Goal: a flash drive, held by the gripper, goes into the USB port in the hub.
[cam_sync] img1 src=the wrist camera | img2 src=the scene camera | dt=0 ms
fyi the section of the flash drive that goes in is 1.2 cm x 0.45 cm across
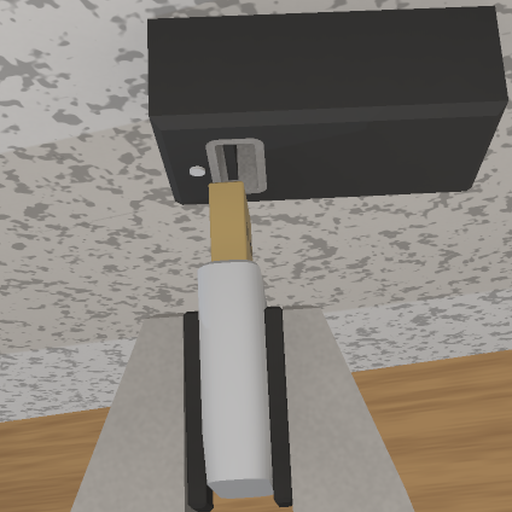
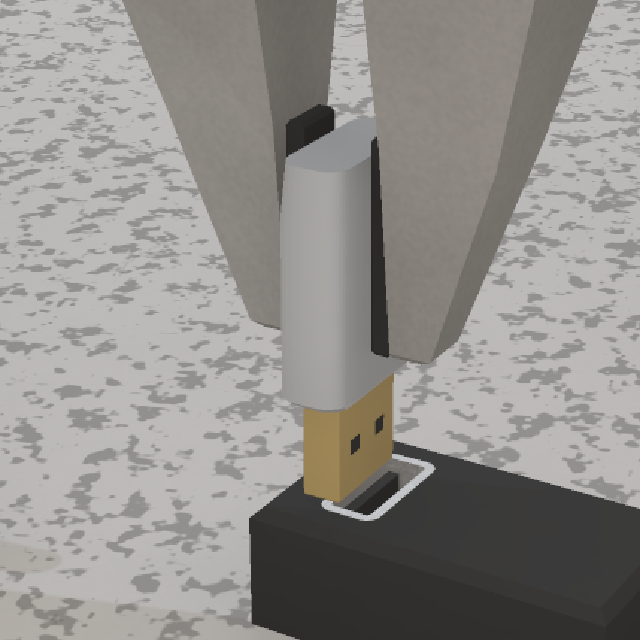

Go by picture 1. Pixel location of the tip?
[230, 202]
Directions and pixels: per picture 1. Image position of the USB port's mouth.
[237, 168]
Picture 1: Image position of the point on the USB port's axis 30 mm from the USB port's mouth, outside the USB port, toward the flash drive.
[247, 390]
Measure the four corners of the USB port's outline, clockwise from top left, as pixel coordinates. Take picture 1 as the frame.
[214, 144], [254, 142], [258, 189], [222, 190]
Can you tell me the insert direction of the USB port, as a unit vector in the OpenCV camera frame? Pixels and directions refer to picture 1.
[-0.07, -0.96, 0.27]
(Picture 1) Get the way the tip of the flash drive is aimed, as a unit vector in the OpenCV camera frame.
[-0.07, -0.96, 0.28]
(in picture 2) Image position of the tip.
[349, 476]
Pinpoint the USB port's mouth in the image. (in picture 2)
[379, 486]
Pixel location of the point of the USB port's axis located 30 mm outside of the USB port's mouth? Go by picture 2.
[379, 237]
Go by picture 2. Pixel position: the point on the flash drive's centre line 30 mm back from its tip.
[349, 222]
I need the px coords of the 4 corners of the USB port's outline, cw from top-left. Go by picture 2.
[329, 504], [388, 457], [426, 468], [369, 516]
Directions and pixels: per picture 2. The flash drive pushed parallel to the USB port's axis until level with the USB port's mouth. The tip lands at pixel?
[349, 499]
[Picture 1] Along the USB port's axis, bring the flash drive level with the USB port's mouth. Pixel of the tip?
[229, 183]
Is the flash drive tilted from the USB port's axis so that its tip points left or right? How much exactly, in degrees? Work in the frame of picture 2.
0°
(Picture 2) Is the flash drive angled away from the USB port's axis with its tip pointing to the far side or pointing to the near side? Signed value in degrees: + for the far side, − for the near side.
0
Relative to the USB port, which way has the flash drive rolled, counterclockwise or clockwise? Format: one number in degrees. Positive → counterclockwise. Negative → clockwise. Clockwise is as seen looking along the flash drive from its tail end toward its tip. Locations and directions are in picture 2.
2
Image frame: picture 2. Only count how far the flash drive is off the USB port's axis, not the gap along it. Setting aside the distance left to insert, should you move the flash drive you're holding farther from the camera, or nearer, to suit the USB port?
Farther
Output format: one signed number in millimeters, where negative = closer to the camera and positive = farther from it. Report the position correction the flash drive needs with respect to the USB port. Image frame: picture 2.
3
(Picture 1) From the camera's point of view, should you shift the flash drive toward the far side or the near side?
The near side
